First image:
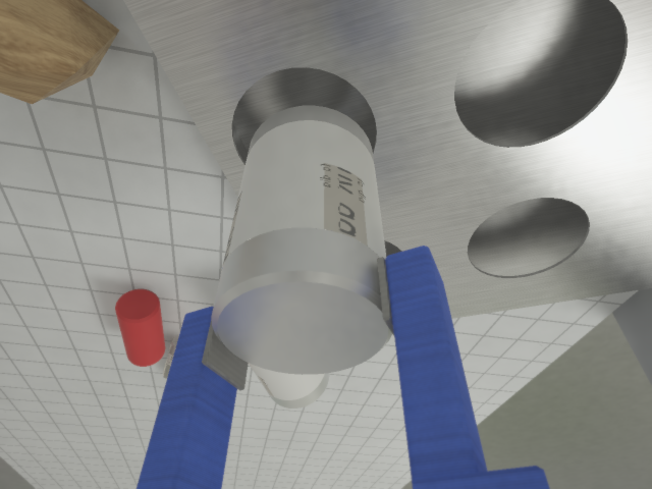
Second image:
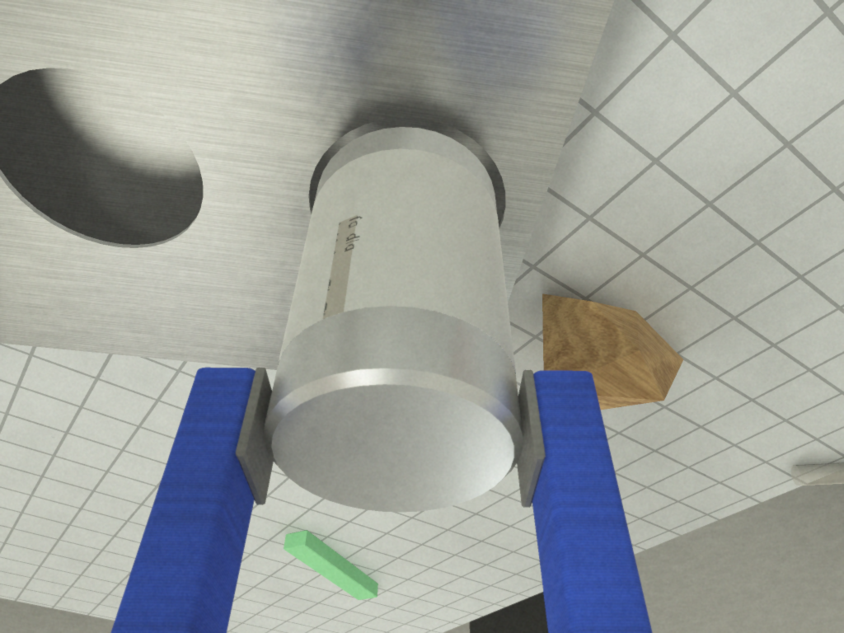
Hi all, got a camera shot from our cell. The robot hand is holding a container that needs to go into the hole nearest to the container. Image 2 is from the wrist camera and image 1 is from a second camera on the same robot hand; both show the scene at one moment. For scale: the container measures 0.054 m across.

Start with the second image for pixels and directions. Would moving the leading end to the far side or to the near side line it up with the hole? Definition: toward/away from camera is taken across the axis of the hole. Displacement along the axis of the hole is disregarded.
Far side
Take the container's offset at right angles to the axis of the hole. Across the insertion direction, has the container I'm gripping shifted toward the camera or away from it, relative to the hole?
It has shifted toward the camera.
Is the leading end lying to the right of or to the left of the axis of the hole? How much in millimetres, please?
Left, 0.4 mm
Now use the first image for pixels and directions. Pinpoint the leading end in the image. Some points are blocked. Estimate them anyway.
[311, 160]
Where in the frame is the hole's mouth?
[304, 138]
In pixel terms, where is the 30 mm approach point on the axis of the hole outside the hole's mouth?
[301, 181]
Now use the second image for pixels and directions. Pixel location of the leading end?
[406, 203]
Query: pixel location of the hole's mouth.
[407, 207]
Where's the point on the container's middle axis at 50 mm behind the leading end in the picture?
[400, 323]
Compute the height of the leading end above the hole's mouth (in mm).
7.3 mm
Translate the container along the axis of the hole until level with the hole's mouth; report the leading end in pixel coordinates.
[407, 190]
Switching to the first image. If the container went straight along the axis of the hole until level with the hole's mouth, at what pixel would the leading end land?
[311, 150]
